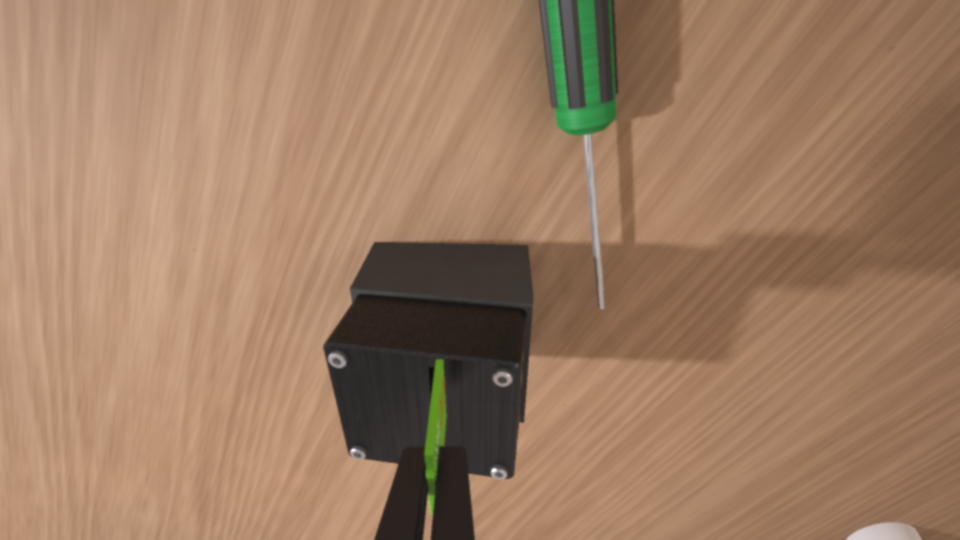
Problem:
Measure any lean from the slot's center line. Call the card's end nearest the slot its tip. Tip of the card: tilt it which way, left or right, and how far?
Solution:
8° to the right

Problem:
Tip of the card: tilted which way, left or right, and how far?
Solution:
8° to the left

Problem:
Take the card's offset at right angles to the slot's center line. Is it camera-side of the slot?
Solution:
Yes.

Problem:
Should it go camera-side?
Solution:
No.

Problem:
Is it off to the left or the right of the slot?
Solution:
right

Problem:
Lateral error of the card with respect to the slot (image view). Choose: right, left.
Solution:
Right
